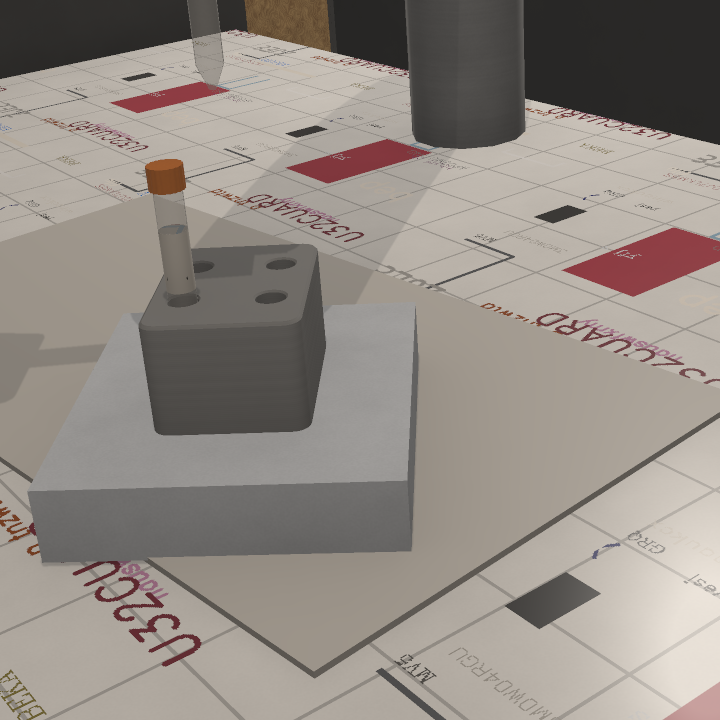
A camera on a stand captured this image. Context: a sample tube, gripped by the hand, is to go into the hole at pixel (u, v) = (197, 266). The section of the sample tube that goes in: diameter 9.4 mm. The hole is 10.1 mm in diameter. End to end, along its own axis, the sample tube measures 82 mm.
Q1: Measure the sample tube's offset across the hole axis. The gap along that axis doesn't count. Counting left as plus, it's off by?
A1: -12 mm
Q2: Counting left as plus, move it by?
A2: 12 mm
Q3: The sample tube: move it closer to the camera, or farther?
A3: Closer
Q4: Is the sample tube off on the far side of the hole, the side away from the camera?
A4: Yes
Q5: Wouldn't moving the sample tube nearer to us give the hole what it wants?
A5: Yes
